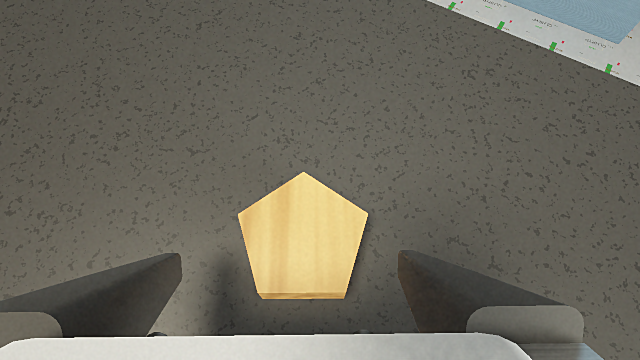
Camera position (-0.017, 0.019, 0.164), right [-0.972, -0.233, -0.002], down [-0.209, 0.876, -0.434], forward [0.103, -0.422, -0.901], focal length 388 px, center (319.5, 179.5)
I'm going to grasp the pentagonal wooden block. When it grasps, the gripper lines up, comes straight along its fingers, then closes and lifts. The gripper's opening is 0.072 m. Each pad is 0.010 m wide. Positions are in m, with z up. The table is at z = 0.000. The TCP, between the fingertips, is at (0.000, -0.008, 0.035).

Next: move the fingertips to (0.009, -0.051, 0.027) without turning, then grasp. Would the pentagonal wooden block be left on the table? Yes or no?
Yes

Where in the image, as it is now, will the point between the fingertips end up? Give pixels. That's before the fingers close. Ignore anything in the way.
(297, 160)
